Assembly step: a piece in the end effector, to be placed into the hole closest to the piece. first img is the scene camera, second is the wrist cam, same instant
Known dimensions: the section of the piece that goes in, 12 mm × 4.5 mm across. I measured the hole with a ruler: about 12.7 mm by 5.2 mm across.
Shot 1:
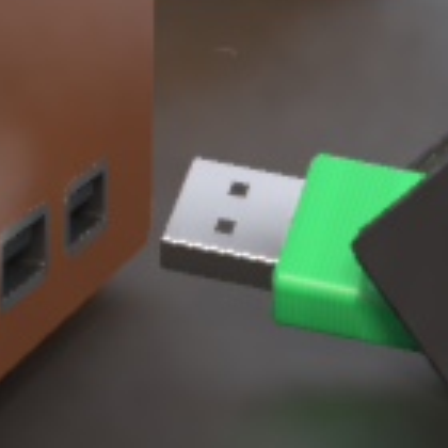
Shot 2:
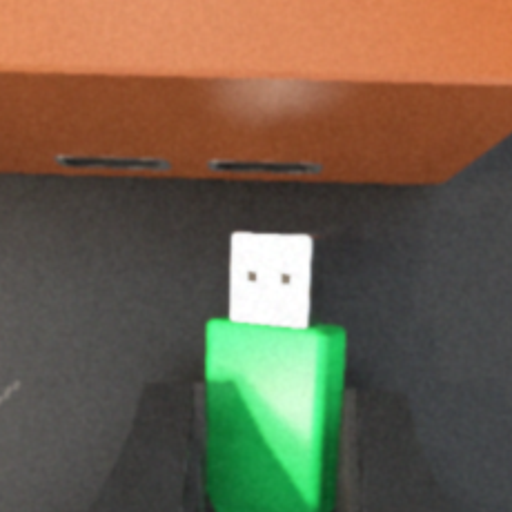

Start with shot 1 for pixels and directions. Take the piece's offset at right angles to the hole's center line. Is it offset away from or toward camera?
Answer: Away
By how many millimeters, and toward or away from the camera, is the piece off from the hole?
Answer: 2.1 mm away from the camera.
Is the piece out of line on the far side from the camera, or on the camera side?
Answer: On the far side from the camera, 2.1 mm.
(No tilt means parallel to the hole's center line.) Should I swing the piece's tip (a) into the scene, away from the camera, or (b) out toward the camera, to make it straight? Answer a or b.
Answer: a
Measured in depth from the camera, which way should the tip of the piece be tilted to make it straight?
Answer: Away from the camera
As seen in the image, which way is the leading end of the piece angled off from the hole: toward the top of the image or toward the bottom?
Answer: top
